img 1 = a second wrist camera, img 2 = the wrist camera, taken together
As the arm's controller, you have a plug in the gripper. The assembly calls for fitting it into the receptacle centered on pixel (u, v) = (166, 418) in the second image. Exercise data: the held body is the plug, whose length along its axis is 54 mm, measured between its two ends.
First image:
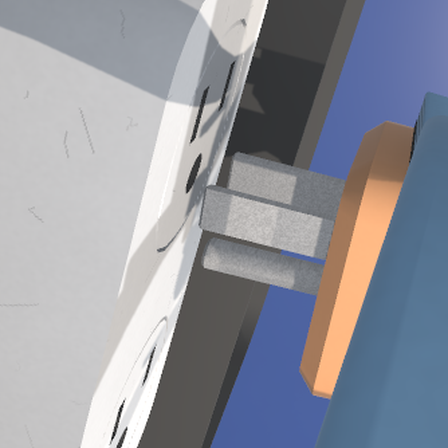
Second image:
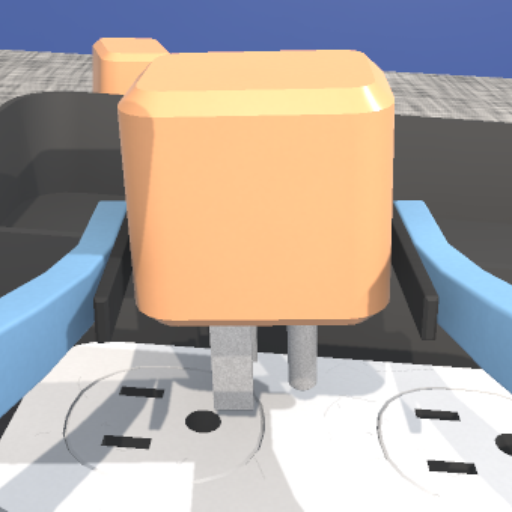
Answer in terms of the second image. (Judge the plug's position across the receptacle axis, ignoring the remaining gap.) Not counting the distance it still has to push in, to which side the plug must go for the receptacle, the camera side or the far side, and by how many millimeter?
To the camera side, 6 mm.
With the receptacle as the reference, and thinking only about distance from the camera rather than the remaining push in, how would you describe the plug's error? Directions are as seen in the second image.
Further from the camera than the target
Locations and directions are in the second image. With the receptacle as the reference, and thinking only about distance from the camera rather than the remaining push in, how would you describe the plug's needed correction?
Closer to the camera
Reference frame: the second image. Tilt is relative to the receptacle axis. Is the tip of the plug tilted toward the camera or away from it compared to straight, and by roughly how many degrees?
Away from the camera, 2.5°
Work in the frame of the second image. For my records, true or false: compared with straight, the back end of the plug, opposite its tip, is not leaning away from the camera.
True
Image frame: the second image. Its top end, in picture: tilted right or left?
left
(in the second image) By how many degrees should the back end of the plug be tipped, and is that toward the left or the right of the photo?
5.5°, toward the right.
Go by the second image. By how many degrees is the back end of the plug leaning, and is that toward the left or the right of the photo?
5.5°, toward the left.
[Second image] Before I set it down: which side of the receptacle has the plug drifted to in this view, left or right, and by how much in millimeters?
Right, 16 millimeters
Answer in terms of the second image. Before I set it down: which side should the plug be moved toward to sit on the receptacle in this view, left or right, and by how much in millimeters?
Left, 16 millimeters
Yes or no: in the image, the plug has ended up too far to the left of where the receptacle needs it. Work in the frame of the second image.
No
